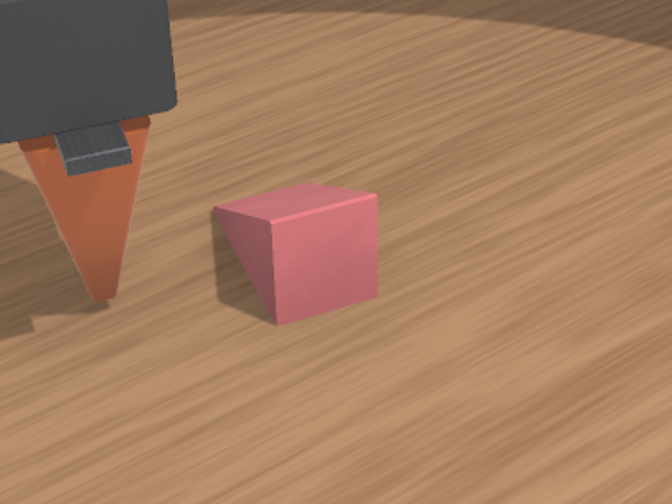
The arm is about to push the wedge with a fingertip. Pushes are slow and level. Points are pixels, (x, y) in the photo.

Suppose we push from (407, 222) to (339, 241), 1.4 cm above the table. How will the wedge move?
It slides, and turns clockwise by about 10° (seen from above).

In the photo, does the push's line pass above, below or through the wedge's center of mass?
Below it

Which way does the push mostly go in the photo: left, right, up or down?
left
